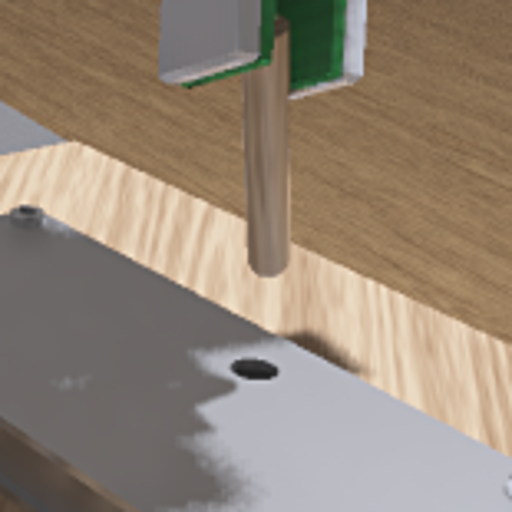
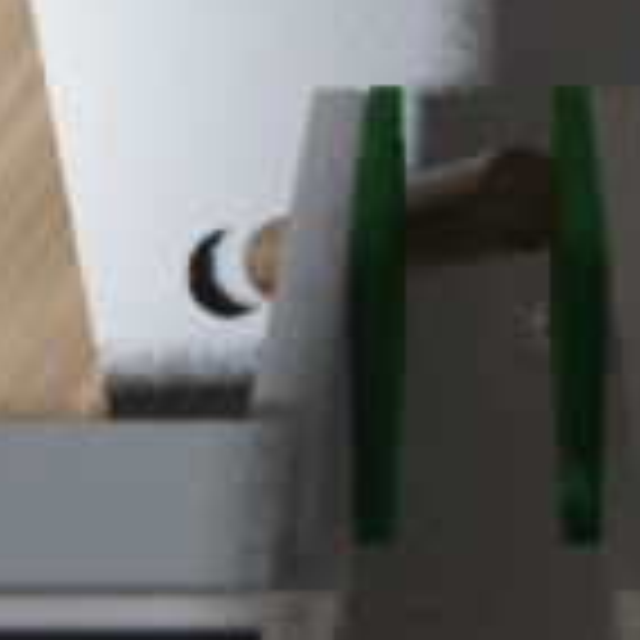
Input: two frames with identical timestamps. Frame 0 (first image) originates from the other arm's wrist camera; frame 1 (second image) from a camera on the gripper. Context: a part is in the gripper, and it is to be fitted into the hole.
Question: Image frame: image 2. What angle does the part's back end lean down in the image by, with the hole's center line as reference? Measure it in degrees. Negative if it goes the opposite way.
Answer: -10
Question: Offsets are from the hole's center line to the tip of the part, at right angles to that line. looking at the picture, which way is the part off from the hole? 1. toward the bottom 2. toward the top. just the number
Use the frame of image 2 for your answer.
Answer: 2
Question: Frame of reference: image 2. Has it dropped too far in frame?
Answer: No
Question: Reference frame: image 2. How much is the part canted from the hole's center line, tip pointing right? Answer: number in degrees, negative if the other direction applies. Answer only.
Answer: -16
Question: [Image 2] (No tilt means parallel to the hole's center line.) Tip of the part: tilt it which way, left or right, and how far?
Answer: 16° to the right
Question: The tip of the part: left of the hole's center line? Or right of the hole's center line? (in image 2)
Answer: Right
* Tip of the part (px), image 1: [269, 273]
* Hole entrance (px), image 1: [254, 369]
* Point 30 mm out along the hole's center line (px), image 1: [281, 177]
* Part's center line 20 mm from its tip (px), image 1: [266, 155]
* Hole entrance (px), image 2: [231, 272]
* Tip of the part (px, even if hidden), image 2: [269, 263]
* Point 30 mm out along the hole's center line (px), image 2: [272, 311]
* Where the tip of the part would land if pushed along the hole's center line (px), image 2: [246, 247]
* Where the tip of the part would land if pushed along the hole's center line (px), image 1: [254, 376]
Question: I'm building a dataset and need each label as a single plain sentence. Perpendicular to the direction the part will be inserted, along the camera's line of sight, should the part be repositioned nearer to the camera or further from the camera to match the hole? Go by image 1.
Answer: It should be repositioned further from the camera.
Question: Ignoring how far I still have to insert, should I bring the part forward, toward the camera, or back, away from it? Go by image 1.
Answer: I should bring it back.
